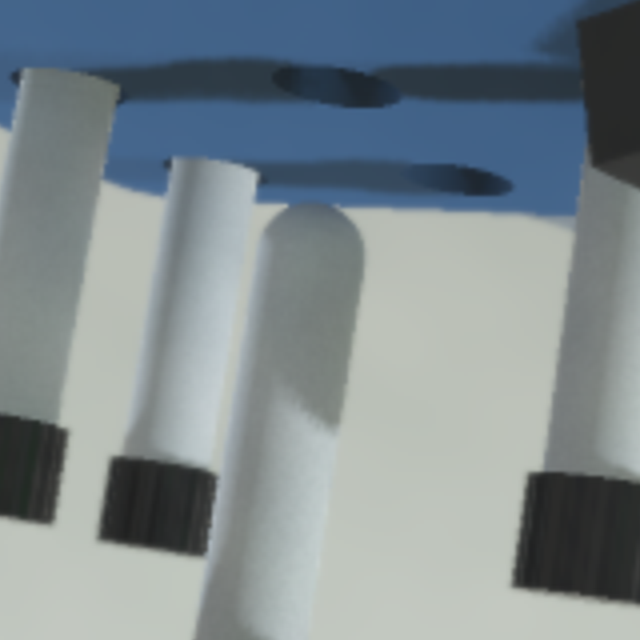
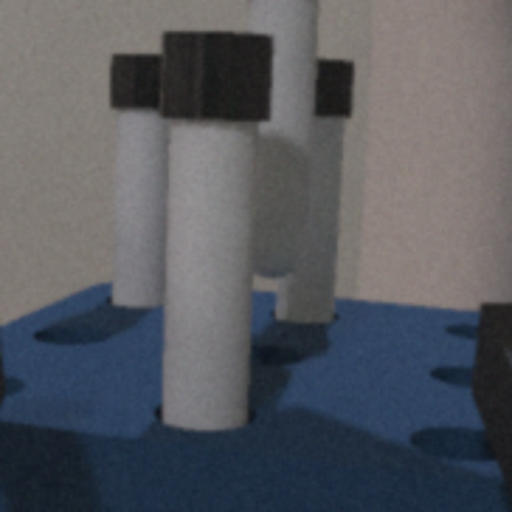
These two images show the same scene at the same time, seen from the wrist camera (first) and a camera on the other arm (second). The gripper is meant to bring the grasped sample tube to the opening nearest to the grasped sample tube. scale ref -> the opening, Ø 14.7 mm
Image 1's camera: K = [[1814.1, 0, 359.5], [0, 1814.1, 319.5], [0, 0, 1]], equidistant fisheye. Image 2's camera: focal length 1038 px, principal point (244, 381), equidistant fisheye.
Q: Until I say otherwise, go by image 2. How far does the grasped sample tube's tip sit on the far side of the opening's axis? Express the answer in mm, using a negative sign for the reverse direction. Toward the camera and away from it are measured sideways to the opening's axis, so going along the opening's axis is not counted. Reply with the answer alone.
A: -0.7

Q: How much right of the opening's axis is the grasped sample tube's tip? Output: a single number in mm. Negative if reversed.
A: 0.5
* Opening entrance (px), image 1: (336, 87)
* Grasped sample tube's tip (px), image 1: (319, 204)
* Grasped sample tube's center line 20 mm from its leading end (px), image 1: (290, 384)
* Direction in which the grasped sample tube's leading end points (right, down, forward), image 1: [0.15, -0.97, 0.17]
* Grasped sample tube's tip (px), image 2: (270, 277)
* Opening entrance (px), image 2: (264, 355)
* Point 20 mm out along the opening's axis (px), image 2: (269, 240)
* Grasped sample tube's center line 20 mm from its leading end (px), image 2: (276, 159)
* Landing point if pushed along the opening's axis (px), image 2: (267, 356)
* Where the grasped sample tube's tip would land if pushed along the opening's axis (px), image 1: (338, 85)
